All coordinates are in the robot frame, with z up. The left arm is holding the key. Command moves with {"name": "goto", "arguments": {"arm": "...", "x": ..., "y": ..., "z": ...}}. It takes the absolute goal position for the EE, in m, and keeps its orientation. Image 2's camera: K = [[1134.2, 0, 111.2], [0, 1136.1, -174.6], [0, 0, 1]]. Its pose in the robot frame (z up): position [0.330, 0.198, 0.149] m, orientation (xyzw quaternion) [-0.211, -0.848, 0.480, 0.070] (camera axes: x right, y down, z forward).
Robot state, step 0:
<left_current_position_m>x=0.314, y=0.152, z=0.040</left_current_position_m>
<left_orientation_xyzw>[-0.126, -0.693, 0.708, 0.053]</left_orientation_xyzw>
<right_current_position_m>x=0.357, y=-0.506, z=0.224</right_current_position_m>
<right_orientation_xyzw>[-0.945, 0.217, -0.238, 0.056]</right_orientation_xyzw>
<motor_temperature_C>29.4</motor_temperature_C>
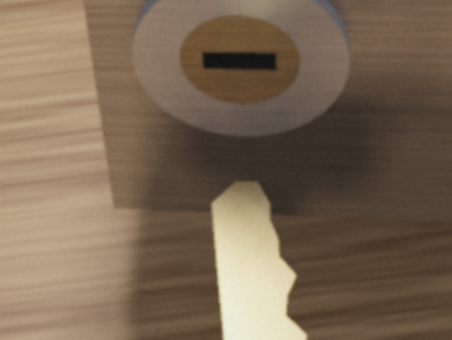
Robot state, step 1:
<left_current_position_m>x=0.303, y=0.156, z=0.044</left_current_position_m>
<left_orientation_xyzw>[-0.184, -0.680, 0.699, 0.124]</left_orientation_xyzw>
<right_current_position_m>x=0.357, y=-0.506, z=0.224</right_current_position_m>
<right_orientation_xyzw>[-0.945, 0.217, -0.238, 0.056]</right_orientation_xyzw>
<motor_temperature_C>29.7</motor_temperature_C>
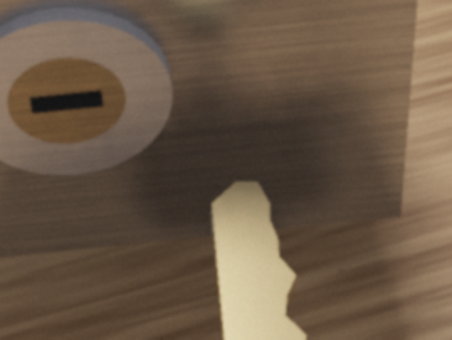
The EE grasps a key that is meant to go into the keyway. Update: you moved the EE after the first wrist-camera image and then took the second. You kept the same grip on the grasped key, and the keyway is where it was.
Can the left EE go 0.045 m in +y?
{"name": "goto", "arguments": {"arm": "left", "x": 0.303, "y": 0.201, "z": 0.044}}
